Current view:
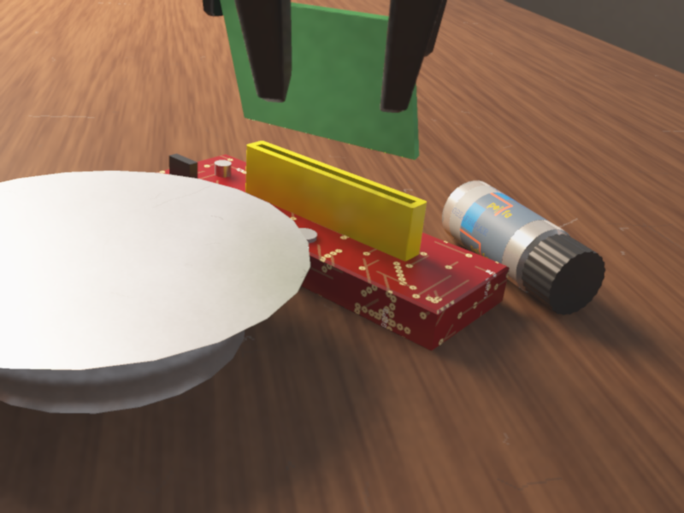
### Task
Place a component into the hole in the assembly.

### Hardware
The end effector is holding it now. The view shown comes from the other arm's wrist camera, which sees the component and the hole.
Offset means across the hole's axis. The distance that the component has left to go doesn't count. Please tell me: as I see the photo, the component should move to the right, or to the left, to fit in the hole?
To the right

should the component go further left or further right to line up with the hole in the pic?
further right

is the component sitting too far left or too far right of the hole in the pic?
too far left

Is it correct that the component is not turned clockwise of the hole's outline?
Yes

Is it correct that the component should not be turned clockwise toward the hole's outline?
No

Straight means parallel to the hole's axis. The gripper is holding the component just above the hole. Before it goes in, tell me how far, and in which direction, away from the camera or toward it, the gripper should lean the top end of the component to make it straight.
12 degrees, away from the camera

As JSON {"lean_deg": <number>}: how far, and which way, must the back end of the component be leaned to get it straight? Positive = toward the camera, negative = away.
{"lean_deg": -12}

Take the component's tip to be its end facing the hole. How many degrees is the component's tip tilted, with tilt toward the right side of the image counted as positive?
10°

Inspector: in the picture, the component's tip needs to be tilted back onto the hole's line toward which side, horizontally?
Left
